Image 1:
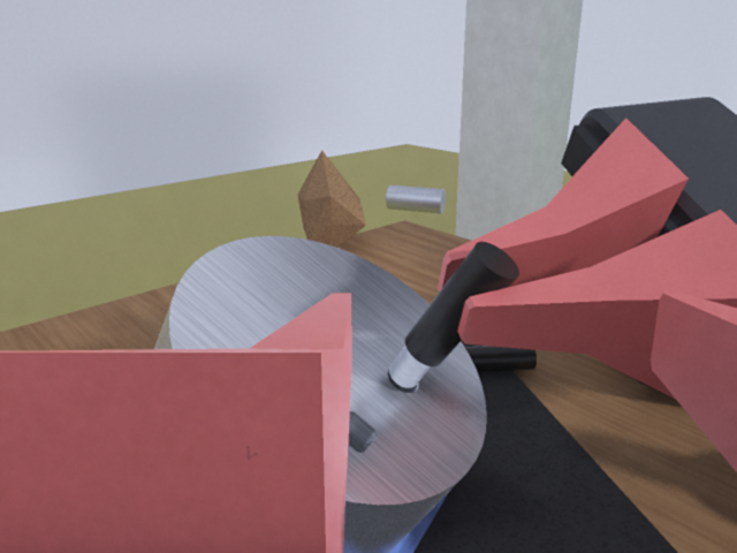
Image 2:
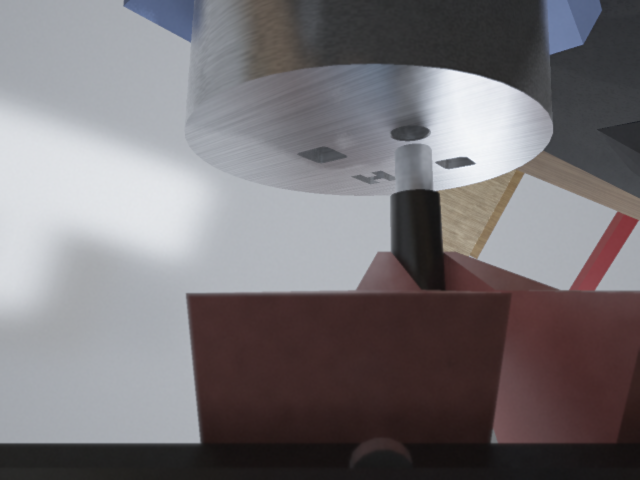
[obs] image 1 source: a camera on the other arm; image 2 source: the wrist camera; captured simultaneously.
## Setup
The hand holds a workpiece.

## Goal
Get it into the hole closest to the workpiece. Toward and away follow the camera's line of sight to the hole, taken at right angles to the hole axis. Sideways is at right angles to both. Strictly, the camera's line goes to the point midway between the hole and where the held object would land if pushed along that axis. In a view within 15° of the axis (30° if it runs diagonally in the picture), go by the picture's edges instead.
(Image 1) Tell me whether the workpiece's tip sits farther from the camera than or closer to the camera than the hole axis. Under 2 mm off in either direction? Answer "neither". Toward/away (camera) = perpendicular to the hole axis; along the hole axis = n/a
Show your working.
Image 1: tip at (402, 375), hole at (403, 379)
Image 2: tip at (412, 150), hole at (409, 133)
Let g be the gap along the axis, d the offset away from image 1's camera, and s the offset to the right in image 1
s ≈ -0.8 mm
In image 1 it looks 0.7 mm out along the axis: 0.77 g + 0.63 d = 0.7
In image 2 it looks 3.8 mm out along the axis: 0.93 g - 0.31 d - 0.2 s = 3.8
Solving: g = 3.0 mm, d = -2.6 mm
Answer: closer

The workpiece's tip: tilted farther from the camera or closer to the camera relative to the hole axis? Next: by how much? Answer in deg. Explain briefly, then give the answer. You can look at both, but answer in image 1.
If it were straight, the workpiece would be seen about 51° from end-on
It's seen about 51° from end-on
Its tail end leans 51 - 51 = 0°
Answer: 0 deg

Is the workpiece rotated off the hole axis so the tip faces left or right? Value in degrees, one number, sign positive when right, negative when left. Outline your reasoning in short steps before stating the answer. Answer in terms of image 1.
Tip at (402, 375)
30 mm back along its center line: (464, 299)
If it were straight, that would be at (460, 296)
The difference has a component of 5.2 px right
At about 4.22 px/mm, that's 5.2 / 4.22 = 1.2 mm
Its tail end leans asin(1.2 / 30) = 2° that way, so its tip points left
Answer: -2
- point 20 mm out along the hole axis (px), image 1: (439, 329)
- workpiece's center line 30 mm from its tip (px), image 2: (417, 277)
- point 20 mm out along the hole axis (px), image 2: (409, 219)
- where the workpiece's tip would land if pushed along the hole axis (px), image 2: (412, 137)
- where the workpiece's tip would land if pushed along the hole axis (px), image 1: (397, 382)
